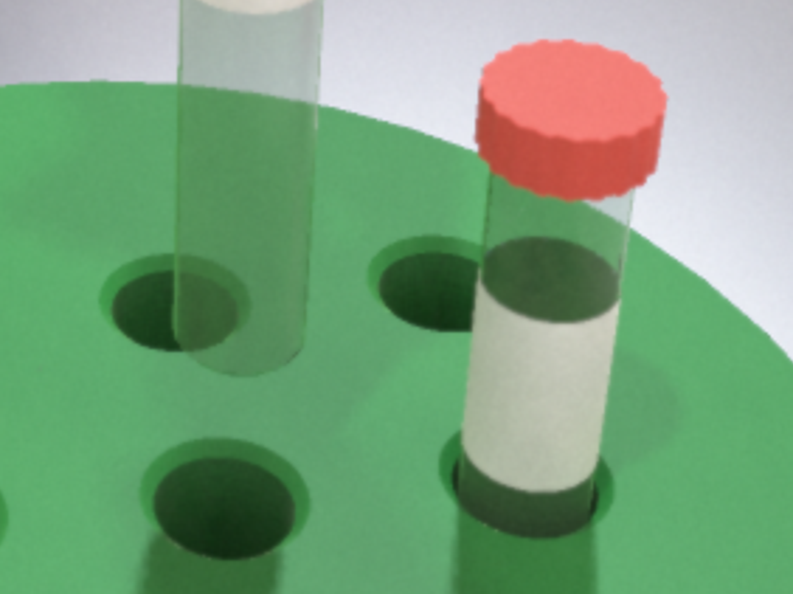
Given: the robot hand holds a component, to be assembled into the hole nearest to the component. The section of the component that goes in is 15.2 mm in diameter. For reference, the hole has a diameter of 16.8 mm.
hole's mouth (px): [224, 497]
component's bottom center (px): [238, 336]
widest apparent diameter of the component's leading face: 118 px
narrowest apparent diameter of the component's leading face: 77 px
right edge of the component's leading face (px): [298, 340]
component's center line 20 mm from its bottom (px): [243, 199]
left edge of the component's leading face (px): [179, 332]
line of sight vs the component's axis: 49 degrees
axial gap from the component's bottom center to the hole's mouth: 20 mm
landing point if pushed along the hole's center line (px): [234, 460]
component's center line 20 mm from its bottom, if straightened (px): [243, 199]
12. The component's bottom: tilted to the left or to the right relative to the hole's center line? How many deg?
0 degrees
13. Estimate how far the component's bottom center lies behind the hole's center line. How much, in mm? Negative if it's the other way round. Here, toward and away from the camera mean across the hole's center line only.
+6
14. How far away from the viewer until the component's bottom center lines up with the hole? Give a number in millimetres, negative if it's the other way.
-6
